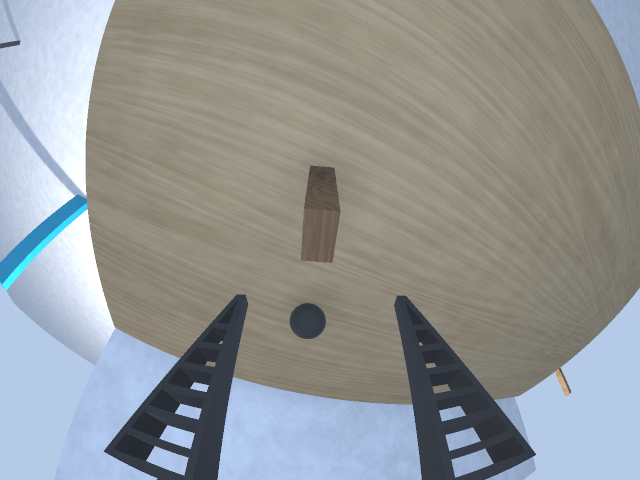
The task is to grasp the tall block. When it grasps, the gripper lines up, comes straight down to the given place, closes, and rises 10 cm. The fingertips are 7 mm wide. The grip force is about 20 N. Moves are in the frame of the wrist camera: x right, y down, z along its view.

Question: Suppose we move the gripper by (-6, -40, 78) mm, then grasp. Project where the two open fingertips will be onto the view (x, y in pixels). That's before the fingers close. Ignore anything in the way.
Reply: (267, 226) and (358, 226)

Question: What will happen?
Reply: It's held firmly, and lifts cleanly.
